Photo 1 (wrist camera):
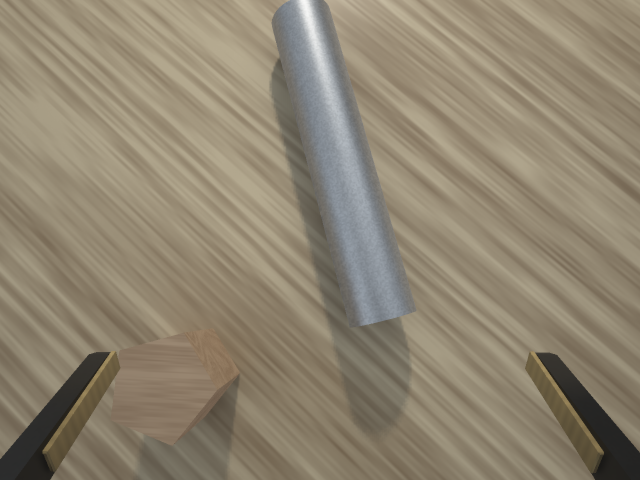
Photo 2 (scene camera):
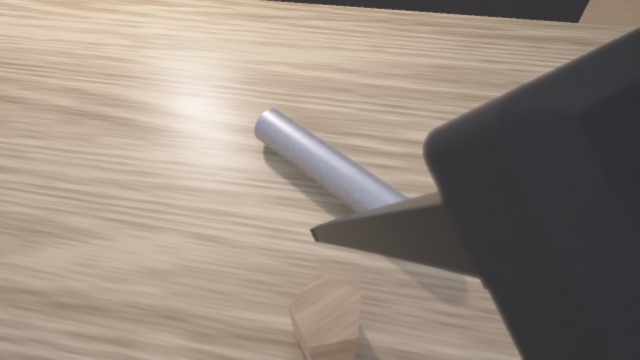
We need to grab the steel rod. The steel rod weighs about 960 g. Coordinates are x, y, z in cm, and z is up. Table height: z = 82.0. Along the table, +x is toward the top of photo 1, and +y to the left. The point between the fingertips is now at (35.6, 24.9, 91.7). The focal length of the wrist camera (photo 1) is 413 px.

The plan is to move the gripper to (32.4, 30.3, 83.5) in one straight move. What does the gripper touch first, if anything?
Nothing
